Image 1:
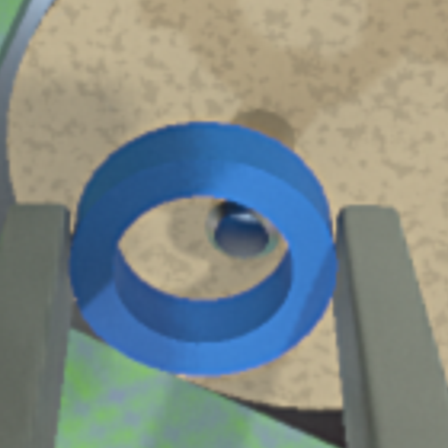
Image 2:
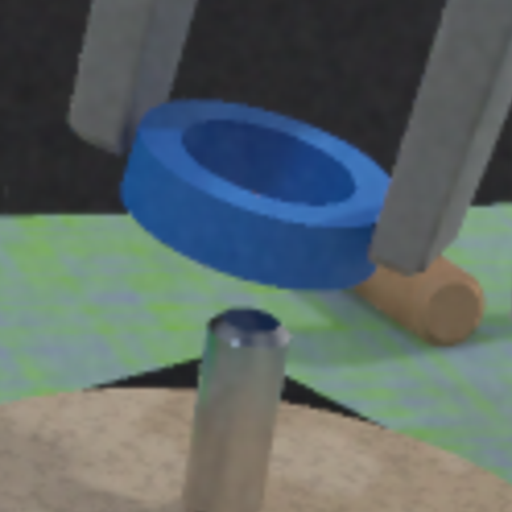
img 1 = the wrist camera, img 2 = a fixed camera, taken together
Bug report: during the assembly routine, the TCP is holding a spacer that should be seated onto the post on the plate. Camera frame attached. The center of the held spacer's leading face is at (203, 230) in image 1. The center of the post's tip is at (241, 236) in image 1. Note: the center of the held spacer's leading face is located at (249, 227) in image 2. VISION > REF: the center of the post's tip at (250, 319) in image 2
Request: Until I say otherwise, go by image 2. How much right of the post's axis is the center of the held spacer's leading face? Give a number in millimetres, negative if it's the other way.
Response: -1.8
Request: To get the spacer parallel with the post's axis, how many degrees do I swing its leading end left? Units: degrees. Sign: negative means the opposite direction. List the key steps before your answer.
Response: Leading end at (249, 227)
10 mm back along its center line: (273, 147)
If it were straight, that would be at (262, 143)
The difference has a component of 11.6 px right
At about 8.91 px/mm, that's 11.6 / 8.91 = 1.3 mm
Its tail end leans asin(1.3 / 10) = 7° that way, so its leading end points left
Answer: -7
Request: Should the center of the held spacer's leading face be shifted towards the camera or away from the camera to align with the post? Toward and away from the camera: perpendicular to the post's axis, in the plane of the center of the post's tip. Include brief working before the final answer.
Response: Image 2: leading end at (249, 227), post at (250, 319)
Image 1: leading end at (203, 230), post at (241, 236)
Let g be the gap along the axis, d the offset away from image 2's camera, and s the offset to the right in image 2
s ≈ -1.8 mm
In image 2 it looks 10.2 mm out along the axis: 0.93 g + 0.38 d = 10.2
In image 1 it looks 0.2 mm out along the axis: 0.59 g - 0.74 d - 0.33 s = 0.2
Solving: g = 8.1 mm, d = 7.0 mm
Answer: Towards
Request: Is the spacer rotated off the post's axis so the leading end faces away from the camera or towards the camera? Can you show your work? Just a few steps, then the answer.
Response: If it were straight, the spacer would be seen about 69° from end-on
It's seen about 68° from end-on
Its tail end leans 69 - 68 = 1° towards the camera, so its leading end points away from the camera
Answer: Away
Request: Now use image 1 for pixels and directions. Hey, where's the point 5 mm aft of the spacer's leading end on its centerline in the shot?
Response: (203, 255)
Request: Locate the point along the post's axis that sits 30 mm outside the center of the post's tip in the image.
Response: (208, 400)
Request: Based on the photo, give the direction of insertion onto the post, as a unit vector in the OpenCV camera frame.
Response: [0.13, -0.47, 0.87]
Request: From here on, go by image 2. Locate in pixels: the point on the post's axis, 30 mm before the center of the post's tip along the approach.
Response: (292, 64)
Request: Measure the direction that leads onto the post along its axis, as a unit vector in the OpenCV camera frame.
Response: [-0.16, 0.83, 0.53]
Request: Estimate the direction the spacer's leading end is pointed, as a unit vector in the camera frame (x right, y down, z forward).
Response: [-0.29, 0.79, 0.54]
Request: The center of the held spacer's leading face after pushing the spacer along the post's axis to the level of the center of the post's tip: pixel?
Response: (238, 293)
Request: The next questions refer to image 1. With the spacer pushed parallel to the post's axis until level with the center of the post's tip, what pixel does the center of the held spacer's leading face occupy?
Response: (212, 191)
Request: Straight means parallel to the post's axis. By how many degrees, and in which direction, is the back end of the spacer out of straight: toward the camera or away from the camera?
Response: 2°, toward the camera
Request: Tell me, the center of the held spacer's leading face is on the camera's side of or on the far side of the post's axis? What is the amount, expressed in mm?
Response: 5.7 mm to the camera's side
